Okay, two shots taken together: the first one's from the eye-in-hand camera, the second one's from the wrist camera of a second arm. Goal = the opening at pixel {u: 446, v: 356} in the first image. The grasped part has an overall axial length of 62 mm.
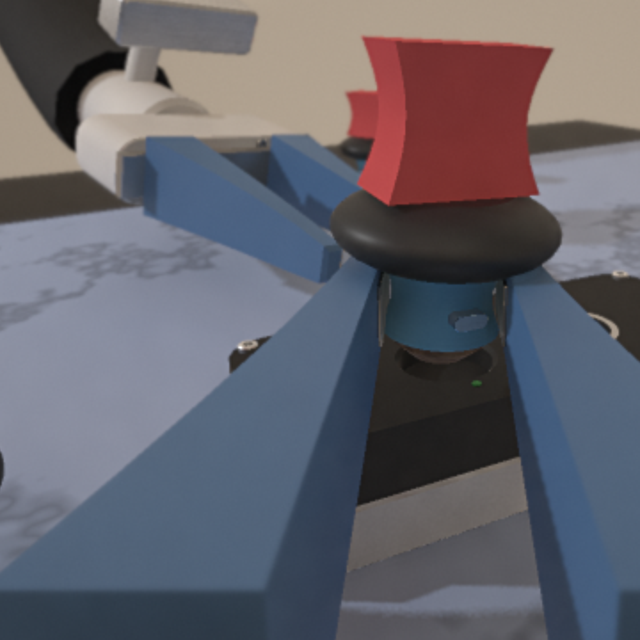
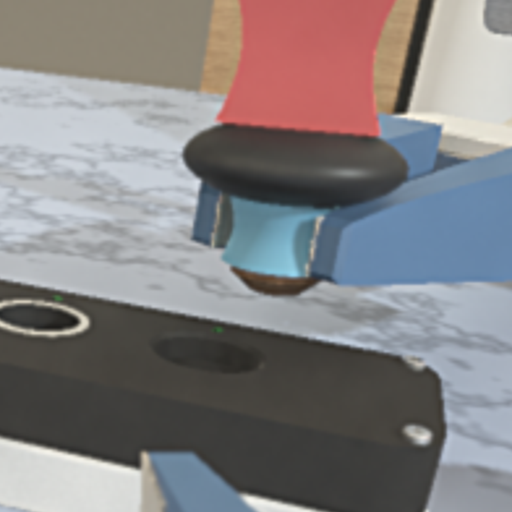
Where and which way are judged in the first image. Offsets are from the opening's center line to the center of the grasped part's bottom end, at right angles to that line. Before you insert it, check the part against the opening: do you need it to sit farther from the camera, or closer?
Farther
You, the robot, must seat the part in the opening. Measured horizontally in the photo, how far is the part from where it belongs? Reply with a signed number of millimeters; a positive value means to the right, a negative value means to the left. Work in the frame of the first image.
-2 mm
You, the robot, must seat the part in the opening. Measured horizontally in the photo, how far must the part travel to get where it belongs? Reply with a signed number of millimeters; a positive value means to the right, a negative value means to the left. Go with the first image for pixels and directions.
+2 mm
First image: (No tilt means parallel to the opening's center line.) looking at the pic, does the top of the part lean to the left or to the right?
right
